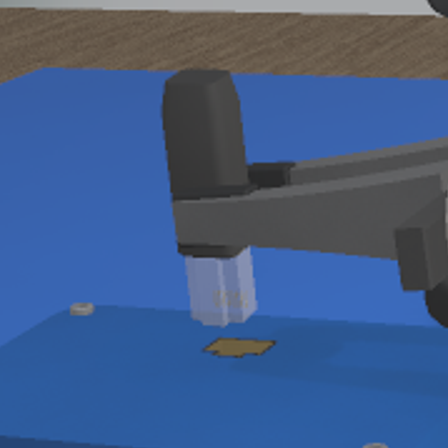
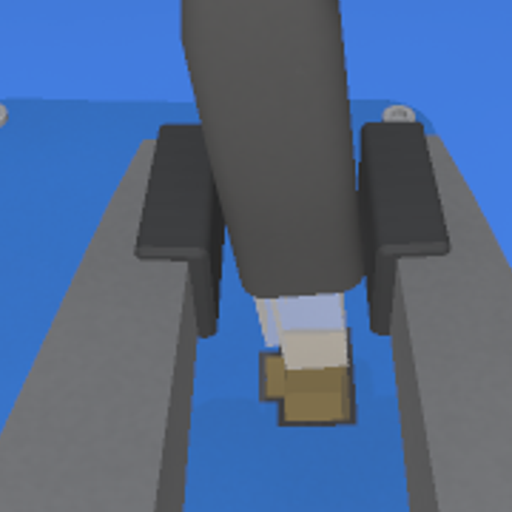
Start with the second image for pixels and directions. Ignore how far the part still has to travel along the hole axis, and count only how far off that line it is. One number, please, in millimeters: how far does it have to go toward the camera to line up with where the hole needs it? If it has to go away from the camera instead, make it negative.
+3 mm
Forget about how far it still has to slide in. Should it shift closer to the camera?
Yes
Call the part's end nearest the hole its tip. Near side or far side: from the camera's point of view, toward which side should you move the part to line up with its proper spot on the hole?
Near side
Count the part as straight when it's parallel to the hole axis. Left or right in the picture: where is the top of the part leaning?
Left
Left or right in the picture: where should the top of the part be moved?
Right
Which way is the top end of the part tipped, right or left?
It's tipped left.
